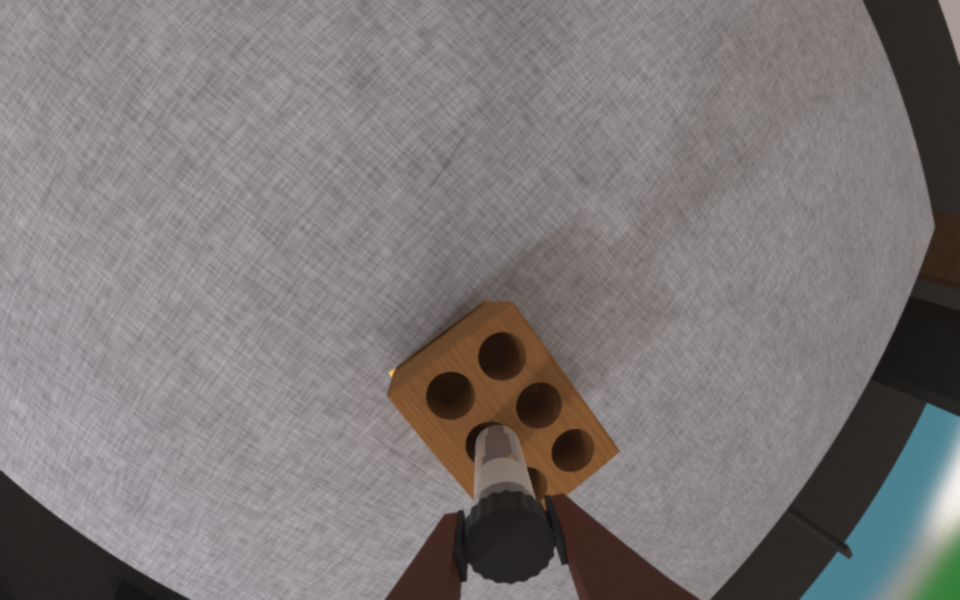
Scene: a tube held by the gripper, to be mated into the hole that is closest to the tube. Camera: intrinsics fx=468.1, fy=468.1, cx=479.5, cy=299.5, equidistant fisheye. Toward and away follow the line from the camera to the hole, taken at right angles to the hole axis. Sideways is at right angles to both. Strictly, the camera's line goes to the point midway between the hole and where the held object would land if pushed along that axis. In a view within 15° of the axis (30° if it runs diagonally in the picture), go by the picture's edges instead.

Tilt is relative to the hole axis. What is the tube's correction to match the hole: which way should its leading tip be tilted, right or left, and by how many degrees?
Left, 7 degrees
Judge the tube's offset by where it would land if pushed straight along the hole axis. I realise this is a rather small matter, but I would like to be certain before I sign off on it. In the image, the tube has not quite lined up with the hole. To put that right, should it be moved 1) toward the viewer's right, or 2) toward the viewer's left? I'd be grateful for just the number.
2
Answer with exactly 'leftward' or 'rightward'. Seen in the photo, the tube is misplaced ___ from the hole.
rightward
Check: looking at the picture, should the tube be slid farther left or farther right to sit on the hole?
Farther left
